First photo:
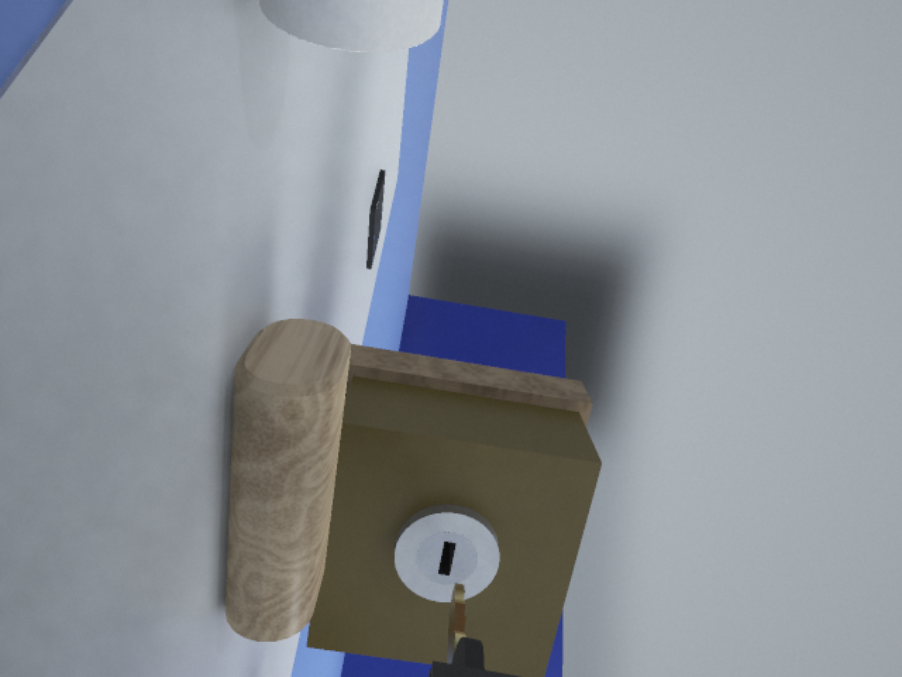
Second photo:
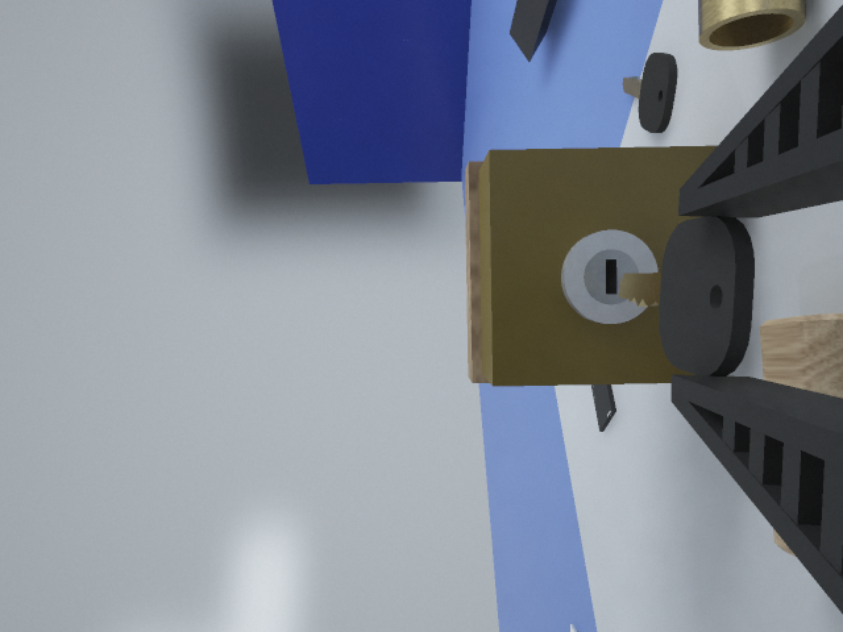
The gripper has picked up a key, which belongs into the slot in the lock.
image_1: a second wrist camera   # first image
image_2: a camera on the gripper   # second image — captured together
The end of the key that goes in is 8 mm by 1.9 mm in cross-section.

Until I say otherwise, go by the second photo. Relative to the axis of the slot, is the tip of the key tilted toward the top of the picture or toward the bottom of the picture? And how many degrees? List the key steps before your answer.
Tip at [622, 290]
50 mm back along its center line: [743, 298]
If it were straight, that would be at [733, 288]
The difference has a component of 10.5 px toward the bottom of the picture
At about 6.7 px/mm, that's 10.5 / 6.7 = 1.6 mm
Its back end leans asin(1.6 / 50) = 2° that way, so its tip points toward the top of the picture
Answer: Up, 2°
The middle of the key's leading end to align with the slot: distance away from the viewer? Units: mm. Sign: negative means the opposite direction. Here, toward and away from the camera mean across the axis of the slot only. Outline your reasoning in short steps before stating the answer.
The second photo: tip at [622, 290], slot at [611, 277]
The first photo: tip at [458, 588], slot at [447, 558]
Let g be the gap along the axis, d the offset away from the second photo's camera, and s the offset downward in the second photo
s ≈ 3.5 mm
In the second photo it looks 2.3 mm out along the axis: 0.3 g + 0.95 d - 0.03 s = 2.3
In the first photo it looks 5.8 mm out along the axis: 0.59 g - 0.1 d - 0.8 s = 5.8
Solving: g = 14.2 mm, d = -2.0 mm
Answer: 2.0
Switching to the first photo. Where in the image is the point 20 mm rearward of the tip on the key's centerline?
[456, 660]
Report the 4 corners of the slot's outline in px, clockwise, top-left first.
[444, 541], [456, 543], [449, 575], [437, 573]
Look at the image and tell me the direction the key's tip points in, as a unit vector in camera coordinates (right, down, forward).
[0.02, -0.27, 0.96]
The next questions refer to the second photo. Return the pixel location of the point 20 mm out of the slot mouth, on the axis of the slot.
[639, 274]
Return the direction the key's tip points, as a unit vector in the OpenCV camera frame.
[-0.04, -0.06, 1.00]
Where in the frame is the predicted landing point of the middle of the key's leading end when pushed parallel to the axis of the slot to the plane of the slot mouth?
[604, 291]
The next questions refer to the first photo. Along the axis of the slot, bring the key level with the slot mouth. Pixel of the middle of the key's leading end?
[457, 546]
